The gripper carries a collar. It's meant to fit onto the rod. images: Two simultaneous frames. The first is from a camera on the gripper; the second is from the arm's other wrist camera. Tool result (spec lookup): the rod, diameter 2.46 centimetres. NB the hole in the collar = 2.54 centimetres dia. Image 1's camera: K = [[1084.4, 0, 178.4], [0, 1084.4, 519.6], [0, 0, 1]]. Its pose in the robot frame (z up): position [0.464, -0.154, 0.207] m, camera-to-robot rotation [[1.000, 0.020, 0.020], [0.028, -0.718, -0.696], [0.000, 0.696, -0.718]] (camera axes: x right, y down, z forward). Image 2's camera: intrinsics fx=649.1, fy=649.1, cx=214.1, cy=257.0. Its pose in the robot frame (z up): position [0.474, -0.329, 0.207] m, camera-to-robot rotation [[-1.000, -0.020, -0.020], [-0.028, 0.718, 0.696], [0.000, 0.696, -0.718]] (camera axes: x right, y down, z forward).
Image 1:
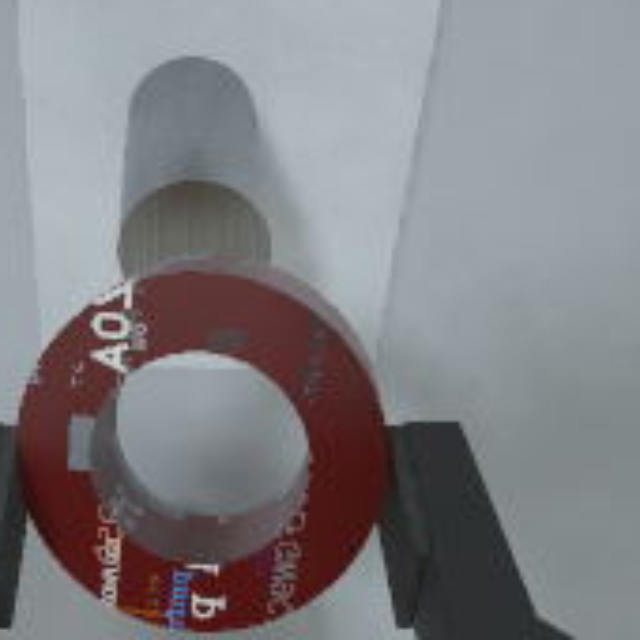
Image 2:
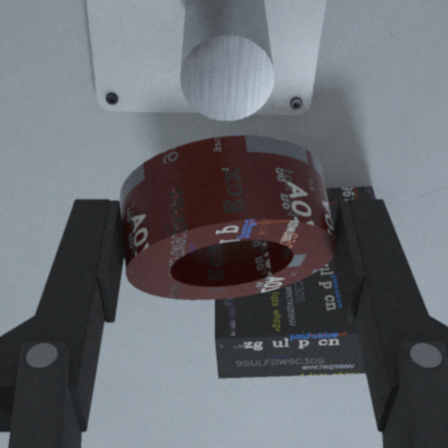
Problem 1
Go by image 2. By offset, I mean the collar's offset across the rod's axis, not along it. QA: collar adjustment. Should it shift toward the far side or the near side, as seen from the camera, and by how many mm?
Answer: Near side, 1 mm
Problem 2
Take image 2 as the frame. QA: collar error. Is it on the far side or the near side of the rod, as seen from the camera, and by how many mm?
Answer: Far side, 1 mm
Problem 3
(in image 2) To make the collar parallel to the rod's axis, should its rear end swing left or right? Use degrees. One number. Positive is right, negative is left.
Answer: -7
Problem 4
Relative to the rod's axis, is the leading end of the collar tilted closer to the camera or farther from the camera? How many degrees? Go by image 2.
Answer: Closer, 24 degrees
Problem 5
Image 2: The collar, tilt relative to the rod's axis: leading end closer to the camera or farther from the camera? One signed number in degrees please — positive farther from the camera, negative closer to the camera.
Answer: -24
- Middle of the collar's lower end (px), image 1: [212, 423]
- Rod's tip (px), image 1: [194, 252]
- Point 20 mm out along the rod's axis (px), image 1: [195, 323]
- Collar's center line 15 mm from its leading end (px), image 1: [200, 456]
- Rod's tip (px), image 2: [227, 80]
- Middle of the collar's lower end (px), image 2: [220, 190]
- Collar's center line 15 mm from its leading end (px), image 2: [230, 254]
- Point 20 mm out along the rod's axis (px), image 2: [228, 121]
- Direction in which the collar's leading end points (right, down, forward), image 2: [-0.13, -0.92, 0.37]
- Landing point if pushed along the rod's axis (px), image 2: [219, 84]
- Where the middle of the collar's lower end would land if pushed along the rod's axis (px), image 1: [206, 245]
